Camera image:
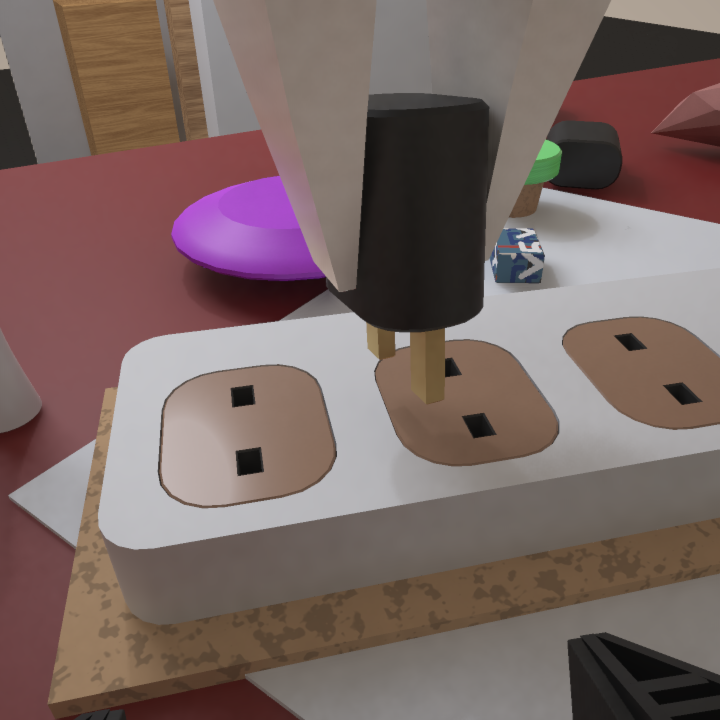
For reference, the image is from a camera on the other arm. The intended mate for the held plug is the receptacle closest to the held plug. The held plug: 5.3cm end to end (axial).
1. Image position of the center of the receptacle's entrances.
(461, 394)

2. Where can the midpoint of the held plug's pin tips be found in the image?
(403, 373)

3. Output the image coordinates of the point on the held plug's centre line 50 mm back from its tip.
(395, 120)

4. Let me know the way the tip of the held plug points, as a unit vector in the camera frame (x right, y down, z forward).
[0.05, 0.90, 0.43]

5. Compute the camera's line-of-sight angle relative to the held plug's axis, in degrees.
63°

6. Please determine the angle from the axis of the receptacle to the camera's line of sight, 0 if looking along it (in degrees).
53°

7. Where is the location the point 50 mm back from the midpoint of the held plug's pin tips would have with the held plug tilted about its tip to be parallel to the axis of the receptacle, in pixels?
(408, 128)

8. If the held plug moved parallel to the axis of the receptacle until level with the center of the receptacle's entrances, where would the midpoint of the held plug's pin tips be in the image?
(402, 417)

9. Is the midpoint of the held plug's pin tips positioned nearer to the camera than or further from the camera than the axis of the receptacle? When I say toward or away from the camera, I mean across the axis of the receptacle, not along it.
nearer

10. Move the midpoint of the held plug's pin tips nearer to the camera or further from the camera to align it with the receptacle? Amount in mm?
further, 9.4 mm

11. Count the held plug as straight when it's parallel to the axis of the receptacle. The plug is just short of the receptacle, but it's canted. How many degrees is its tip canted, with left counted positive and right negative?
-3°

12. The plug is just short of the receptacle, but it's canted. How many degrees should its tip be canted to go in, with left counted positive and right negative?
+3°

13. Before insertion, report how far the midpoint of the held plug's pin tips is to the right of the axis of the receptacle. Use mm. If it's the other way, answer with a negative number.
-13.0

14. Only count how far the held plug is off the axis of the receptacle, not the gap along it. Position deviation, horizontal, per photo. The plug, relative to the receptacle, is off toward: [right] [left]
Left

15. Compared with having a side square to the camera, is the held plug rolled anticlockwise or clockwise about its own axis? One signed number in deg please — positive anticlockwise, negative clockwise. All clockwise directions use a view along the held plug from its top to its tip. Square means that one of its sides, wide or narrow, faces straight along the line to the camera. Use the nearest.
25

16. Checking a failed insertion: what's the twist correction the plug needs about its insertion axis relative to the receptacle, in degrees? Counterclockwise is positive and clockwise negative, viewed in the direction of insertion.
-11°

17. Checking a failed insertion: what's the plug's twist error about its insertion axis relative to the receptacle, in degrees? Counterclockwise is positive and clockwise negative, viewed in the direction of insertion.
11°

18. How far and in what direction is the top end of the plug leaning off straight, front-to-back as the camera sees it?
9° away from the camera

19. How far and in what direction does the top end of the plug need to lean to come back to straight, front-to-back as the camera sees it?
9° toward the camera
